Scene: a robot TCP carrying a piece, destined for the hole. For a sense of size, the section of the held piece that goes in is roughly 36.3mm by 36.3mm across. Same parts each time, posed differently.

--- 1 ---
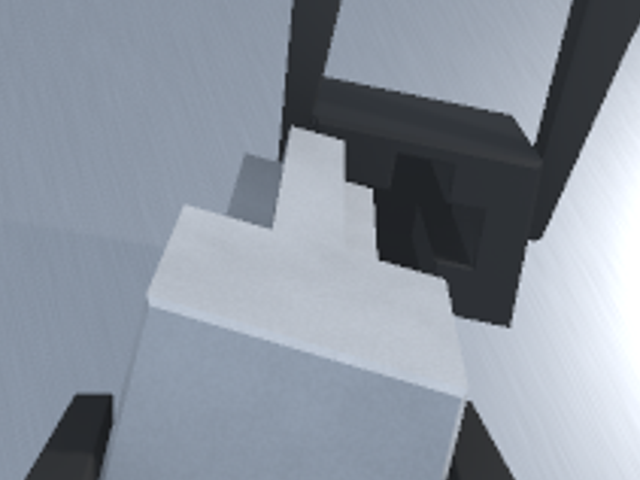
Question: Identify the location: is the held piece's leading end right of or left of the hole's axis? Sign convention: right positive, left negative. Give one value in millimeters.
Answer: -29.1
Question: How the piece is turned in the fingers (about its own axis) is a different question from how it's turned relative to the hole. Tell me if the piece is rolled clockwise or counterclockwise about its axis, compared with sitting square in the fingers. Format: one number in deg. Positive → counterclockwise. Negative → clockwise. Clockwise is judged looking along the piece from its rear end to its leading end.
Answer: -13
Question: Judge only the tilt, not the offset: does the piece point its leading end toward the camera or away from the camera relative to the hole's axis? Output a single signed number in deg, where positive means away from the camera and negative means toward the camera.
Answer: 2

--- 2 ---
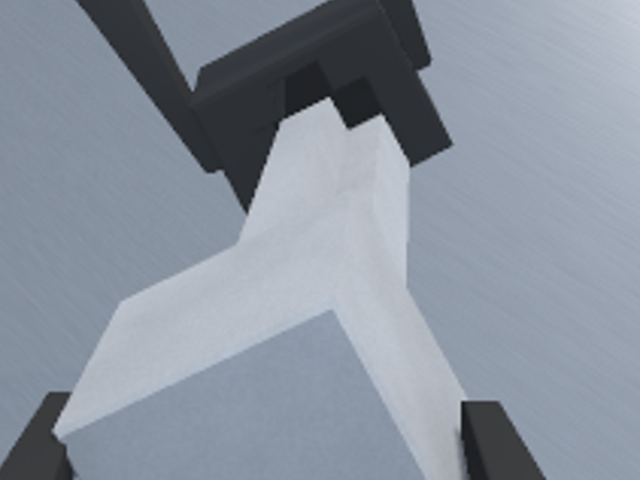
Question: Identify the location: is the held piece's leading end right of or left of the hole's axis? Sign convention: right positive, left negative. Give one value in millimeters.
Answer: 3.0
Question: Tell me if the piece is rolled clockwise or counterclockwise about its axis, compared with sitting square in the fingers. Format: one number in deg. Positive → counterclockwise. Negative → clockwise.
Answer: 30
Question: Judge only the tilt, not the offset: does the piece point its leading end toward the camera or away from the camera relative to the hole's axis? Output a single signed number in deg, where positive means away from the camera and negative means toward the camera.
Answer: -1

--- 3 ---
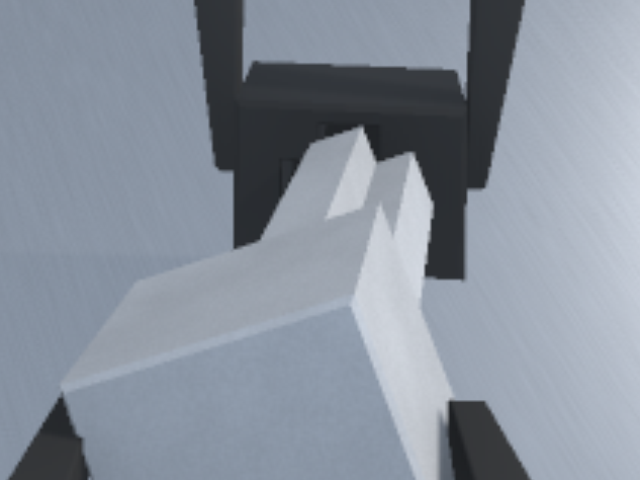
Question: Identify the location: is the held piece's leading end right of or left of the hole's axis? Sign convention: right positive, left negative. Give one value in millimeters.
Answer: 3.5
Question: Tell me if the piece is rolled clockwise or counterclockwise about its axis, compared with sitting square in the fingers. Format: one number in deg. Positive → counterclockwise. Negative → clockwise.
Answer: 22
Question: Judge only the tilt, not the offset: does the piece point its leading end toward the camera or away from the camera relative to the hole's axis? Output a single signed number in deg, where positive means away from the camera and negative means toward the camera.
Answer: 1

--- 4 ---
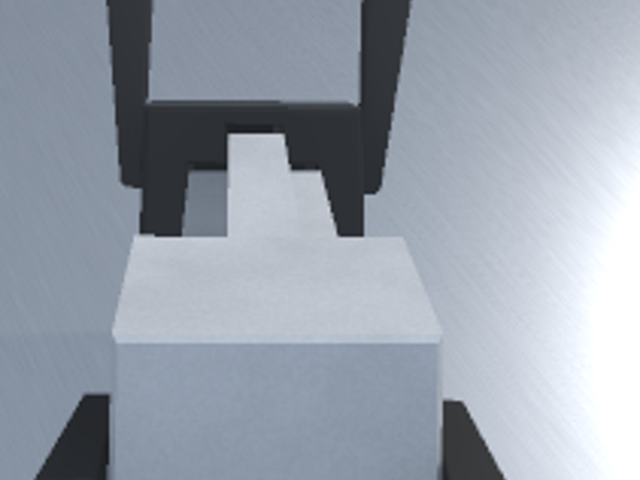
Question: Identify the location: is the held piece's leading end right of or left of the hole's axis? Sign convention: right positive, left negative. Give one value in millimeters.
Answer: 0.1
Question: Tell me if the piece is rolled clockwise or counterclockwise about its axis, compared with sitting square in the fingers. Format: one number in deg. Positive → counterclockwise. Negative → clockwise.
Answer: 0
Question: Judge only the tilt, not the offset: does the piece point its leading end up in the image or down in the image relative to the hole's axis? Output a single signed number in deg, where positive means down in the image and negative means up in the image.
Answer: -12

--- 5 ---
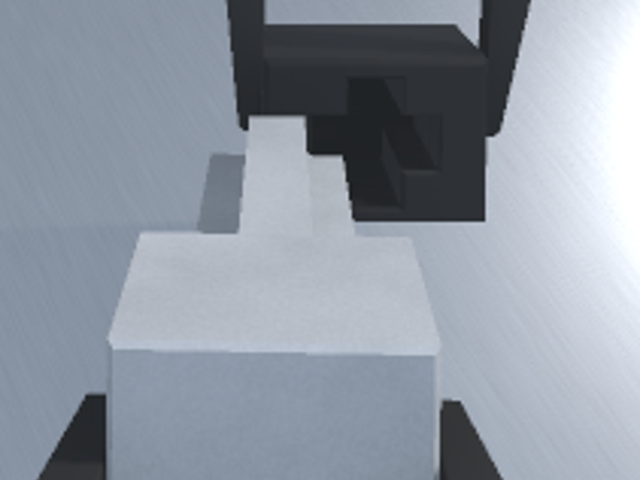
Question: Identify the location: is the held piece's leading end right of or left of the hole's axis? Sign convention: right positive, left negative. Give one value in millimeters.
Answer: -29.6
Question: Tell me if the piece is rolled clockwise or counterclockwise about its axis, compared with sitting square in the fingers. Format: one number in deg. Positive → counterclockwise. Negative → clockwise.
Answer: 0

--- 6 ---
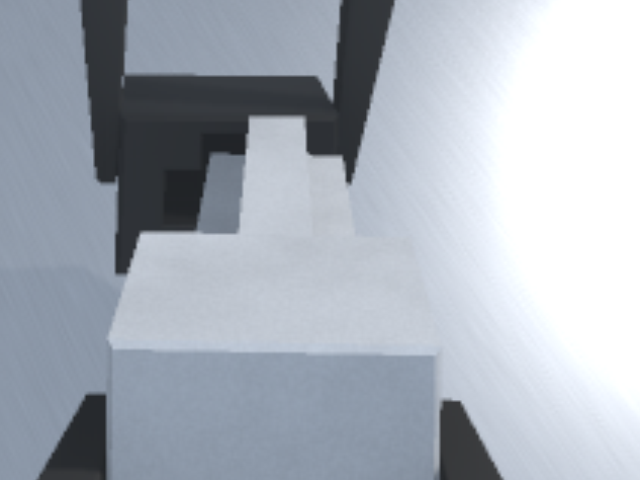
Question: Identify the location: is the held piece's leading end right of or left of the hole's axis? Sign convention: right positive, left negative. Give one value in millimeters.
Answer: 14.4
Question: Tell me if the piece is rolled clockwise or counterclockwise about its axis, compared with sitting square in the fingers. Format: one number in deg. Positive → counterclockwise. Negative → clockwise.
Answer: 0

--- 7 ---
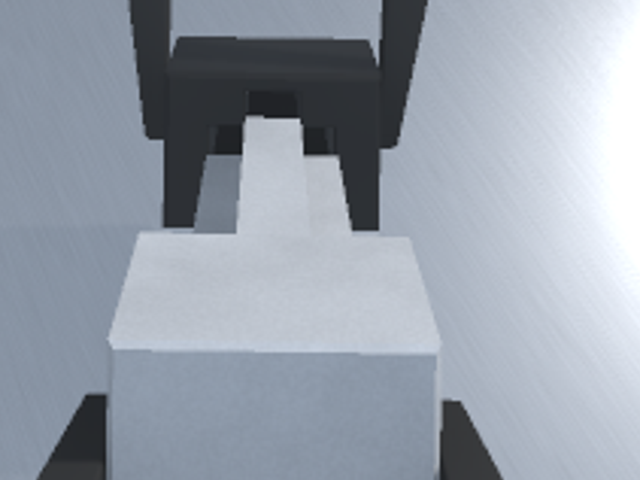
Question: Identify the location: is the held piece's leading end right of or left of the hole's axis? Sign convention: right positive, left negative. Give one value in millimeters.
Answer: 0.2
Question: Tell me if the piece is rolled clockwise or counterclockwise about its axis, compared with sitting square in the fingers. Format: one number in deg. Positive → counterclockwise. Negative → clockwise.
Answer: 0
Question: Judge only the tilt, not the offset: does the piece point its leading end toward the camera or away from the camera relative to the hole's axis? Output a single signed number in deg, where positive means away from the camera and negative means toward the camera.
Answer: 0

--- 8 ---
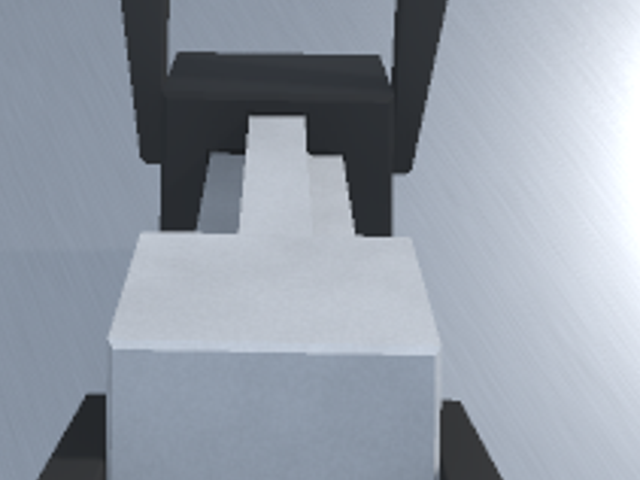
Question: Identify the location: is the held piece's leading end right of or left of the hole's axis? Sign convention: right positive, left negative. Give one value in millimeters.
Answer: 0.0
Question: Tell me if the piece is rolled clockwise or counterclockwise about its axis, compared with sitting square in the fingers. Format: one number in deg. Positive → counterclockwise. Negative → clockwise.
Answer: 0
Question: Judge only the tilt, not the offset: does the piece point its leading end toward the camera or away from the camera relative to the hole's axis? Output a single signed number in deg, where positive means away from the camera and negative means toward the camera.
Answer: 0
